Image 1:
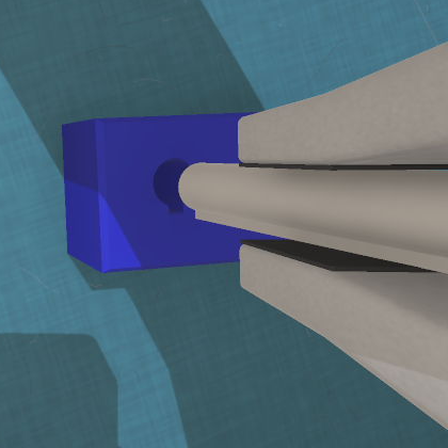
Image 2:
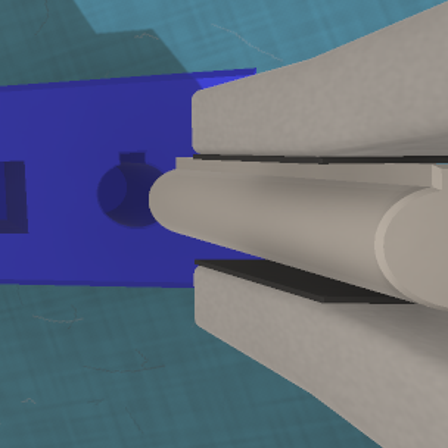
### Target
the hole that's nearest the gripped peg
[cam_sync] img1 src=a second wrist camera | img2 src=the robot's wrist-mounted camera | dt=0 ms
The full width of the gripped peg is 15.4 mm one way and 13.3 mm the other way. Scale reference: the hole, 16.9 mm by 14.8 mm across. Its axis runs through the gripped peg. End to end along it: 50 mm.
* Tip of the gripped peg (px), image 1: (199, 186)
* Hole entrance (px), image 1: (176, 182)
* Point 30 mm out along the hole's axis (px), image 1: (277, 192)
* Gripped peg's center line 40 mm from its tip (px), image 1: (399, 208)
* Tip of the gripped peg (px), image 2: (185, 200)
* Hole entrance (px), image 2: (135, 194)
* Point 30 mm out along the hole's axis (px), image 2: (219, 211)
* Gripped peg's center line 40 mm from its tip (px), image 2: (372, 233)
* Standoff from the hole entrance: 12.6 mm
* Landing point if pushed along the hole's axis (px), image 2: (154, 194)
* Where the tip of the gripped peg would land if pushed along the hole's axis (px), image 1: (165, 183)
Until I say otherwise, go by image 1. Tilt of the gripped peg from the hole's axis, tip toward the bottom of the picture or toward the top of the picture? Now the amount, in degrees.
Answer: Up, 0.4°
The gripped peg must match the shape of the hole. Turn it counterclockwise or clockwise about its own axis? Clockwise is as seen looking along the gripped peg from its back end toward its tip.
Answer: Counterclockwise
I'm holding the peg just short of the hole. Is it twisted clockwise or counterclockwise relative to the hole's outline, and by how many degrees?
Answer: Clockwise, 2.1 degrees.
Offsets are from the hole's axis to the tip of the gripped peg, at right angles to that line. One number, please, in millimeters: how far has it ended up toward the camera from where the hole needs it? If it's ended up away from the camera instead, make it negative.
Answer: +3.5 mm
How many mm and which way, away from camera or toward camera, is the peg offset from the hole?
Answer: 3.5 mm toward the camera.
